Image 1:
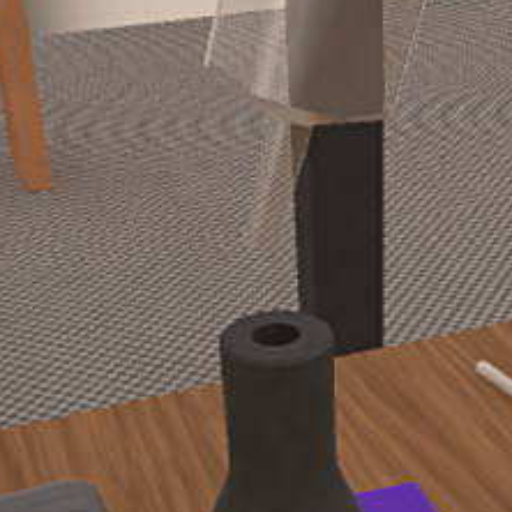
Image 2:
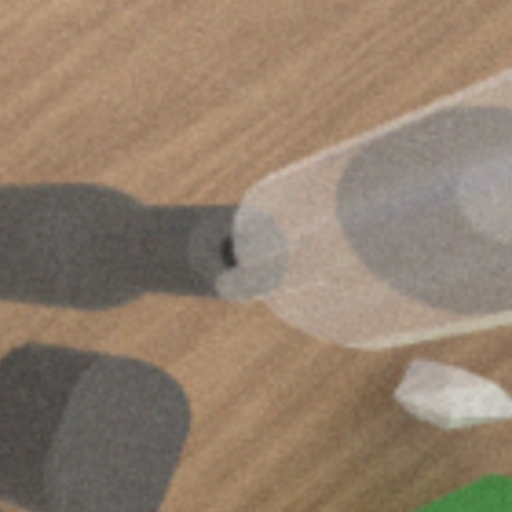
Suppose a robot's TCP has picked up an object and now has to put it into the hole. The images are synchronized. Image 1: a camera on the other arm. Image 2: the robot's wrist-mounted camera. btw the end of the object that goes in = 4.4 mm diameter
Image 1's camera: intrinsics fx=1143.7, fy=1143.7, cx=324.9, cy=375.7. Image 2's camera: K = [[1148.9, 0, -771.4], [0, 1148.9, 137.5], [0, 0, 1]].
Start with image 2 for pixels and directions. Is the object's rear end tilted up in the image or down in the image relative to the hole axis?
Up

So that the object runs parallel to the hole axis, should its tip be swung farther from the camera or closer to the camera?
Closer

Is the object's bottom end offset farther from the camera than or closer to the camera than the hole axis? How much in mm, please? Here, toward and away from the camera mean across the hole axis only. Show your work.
Image 2: tip at [234, 287], hole at [241, 252]
Image 1: tip at [258, 244], hole at [275, 334]
Let g be the gap along the axis, d the offset away from image 2's camera, and s the offset downward in image 2
s ≈ 3.9 mm
In image 2 it looks -0.6 mm out along the axis: 0.64 g + 0.77 d - 0.01 s = -0.6
In image 1 it looks 9.0 mm out along the axis: 0.88 g - 0.43 d + 0.18 s = 9.0
Solving: g = 6.5 mm, d = -6.1 mm
Final answer: Closer, 6.1 mm
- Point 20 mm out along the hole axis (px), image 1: [264, 134]
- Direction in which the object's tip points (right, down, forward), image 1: [-0.26, 0.87, 0.42]
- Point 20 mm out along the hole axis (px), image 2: [417, 259]
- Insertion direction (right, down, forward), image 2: [0.03, 0.07, 1.00]
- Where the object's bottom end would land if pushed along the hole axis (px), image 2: [187, 283]
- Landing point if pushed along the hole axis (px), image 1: [262, 302]

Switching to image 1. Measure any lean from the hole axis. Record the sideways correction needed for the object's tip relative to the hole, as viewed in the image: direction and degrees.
Right, 17°

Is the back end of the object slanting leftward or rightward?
It slants rightward.

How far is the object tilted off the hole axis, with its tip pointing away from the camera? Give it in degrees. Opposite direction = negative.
-3

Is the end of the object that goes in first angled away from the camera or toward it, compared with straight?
toward
